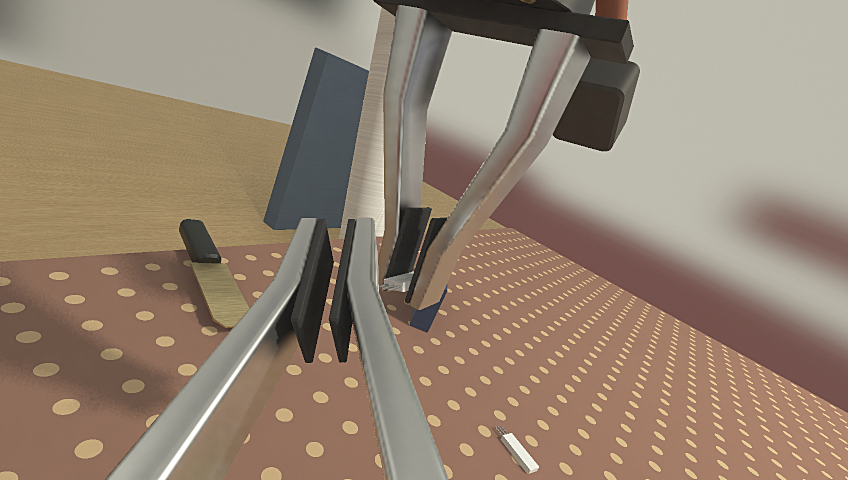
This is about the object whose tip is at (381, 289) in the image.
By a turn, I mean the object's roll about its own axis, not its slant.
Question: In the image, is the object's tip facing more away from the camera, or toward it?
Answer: Toward

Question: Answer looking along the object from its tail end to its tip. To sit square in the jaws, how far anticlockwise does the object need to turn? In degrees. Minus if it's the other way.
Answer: 16

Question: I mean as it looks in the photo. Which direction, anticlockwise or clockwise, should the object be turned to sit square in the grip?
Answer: Clockwise
